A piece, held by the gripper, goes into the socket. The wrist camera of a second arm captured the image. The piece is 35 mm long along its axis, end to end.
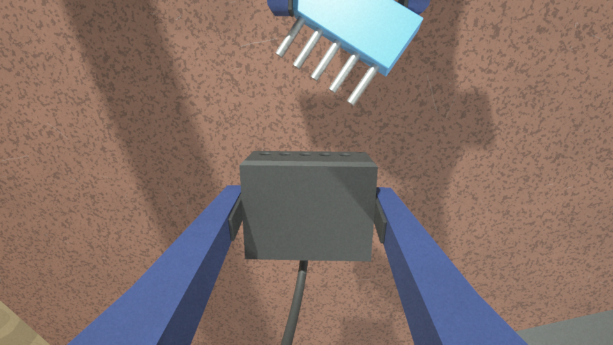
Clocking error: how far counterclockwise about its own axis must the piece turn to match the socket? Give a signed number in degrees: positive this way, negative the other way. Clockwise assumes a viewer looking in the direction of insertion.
13
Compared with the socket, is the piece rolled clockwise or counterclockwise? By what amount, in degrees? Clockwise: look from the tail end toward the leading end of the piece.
13 degrees clockwise
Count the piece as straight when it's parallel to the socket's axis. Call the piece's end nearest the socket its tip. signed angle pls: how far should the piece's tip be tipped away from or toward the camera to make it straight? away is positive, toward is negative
+8°
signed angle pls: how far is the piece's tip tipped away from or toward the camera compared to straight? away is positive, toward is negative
-8°
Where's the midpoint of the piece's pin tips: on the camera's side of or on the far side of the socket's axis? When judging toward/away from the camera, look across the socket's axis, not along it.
camera's side
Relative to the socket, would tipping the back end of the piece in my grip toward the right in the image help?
No
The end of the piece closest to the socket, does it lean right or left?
It leans left.
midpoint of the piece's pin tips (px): (313,79)
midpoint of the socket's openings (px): (305,154)
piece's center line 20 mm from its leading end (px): (346,30)
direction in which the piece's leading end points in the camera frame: [-0.57, 0.81, 0.12]
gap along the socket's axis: 29 mm
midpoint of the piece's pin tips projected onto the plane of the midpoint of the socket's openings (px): (312,156)
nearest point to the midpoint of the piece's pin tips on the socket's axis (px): (305,79)
